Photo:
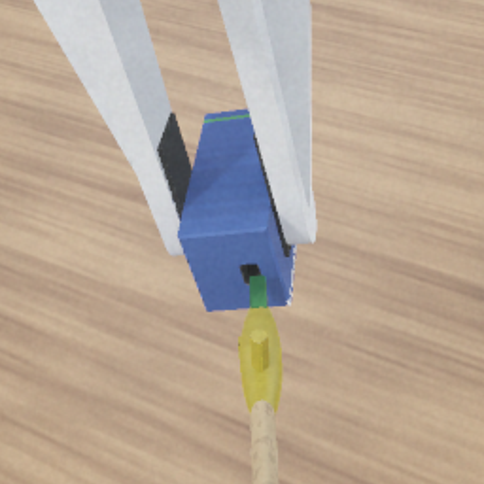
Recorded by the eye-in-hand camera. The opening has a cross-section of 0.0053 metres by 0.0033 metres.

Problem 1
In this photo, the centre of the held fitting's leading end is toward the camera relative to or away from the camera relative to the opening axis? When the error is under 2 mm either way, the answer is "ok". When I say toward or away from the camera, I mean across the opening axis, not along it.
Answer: ok

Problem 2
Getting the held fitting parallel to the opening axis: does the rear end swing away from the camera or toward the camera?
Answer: Away

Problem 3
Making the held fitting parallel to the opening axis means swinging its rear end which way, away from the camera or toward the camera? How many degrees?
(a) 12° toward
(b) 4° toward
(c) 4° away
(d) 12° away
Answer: d

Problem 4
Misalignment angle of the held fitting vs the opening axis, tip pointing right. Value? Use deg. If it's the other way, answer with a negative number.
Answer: -6

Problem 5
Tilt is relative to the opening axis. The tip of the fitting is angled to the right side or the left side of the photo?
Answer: It is angled to the left side.

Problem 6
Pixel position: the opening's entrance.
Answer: [251, 274]

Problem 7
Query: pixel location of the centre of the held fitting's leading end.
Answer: [258, 286]

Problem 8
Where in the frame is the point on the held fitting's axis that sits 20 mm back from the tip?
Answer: [260, 356]

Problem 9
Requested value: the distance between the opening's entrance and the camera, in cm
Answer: 18.0 cm

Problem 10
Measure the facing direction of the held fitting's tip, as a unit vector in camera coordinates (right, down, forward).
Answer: [0.01, -0.48, 0.88]

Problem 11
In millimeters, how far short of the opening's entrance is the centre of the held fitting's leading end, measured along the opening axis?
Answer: 2.8 mm

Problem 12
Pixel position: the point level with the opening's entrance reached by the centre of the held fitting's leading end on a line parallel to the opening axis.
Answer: [259, 275]
